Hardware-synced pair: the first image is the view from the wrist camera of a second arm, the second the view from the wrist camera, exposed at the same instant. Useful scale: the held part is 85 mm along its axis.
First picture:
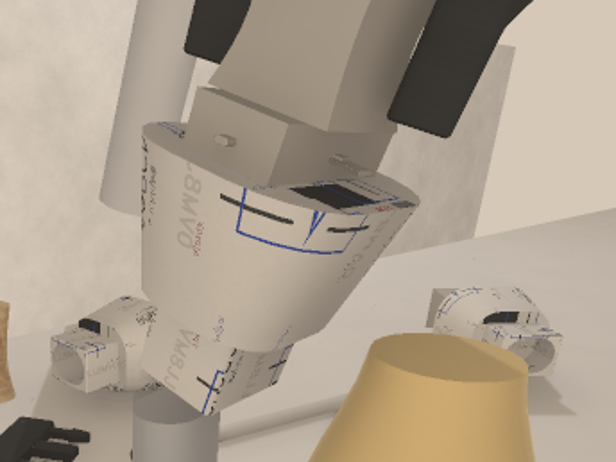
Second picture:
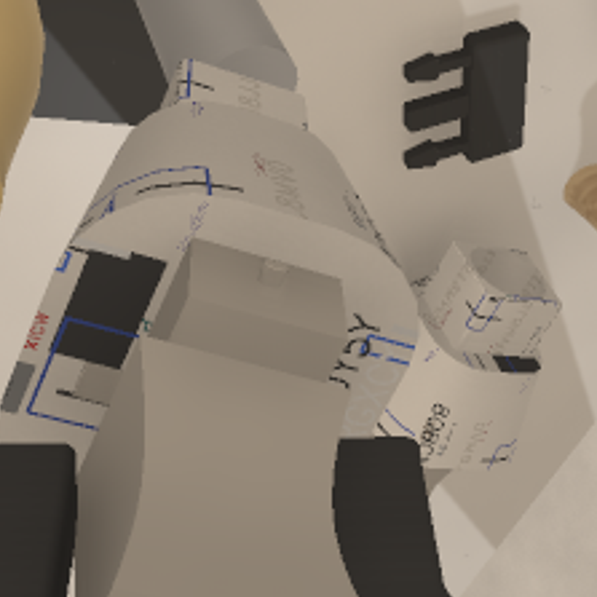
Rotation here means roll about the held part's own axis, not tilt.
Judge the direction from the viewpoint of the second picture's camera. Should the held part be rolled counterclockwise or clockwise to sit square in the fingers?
Counterclockwise

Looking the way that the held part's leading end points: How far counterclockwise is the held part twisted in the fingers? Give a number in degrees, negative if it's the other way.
-19

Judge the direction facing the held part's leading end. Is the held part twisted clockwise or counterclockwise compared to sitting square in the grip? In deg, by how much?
19° counterclockwise

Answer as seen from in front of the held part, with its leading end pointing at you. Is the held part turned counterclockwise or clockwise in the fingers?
Counterclockwise
